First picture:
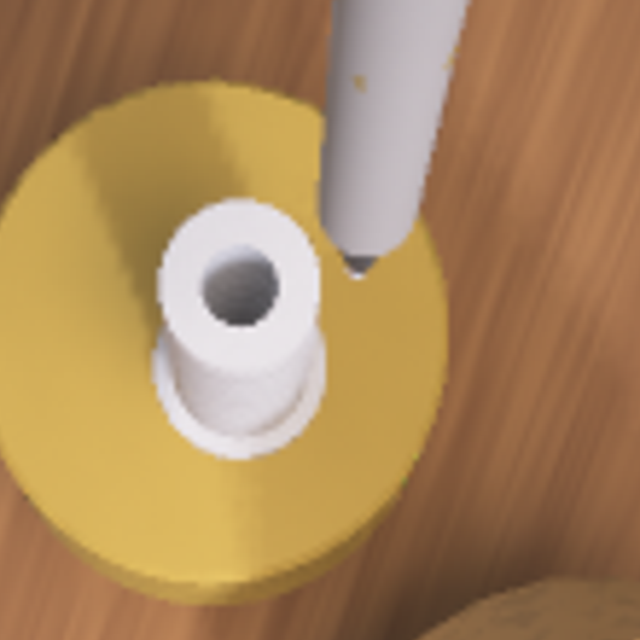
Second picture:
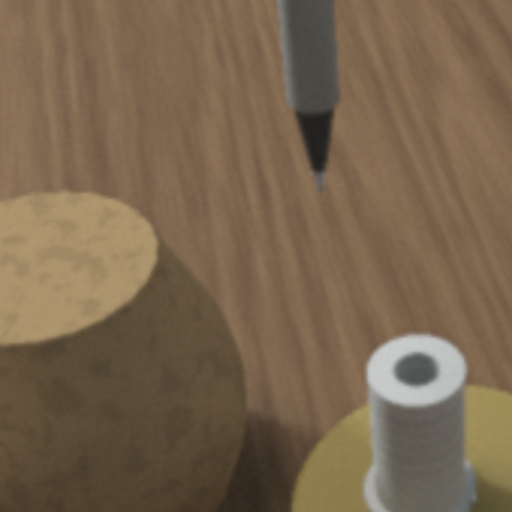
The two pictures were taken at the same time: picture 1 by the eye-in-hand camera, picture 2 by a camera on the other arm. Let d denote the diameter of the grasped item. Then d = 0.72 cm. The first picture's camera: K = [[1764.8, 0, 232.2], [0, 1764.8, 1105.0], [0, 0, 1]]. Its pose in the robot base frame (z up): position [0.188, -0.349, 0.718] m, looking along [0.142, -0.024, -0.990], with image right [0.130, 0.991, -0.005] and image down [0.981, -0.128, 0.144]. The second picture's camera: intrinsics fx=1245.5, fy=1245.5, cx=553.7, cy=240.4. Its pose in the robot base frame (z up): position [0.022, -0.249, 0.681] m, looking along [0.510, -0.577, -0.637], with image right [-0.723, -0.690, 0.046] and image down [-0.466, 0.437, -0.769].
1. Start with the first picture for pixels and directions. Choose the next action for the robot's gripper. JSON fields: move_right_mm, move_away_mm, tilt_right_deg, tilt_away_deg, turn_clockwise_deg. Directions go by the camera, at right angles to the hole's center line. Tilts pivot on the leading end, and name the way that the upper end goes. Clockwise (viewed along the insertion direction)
{"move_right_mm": -10.2, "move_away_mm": 8.8, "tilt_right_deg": 1, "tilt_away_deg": 0, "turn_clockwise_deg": 0}
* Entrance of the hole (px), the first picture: [240, 286]
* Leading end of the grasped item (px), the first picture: [355, 275]
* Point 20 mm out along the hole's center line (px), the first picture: [239, 214]
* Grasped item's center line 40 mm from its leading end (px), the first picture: [391, 54]
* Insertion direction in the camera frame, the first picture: [0.01, -0.14, 0.99]
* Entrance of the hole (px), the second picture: [416, 369]
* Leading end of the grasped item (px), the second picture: [320, 191]
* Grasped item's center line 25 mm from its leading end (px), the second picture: [309, 42]
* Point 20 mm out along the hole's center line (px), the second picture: [413, 278]
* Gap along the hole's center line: 0.035 m
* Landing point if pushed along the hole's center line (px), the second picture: [336, 359]
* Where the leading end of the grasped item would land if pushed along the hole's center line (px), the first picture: [333, 387]
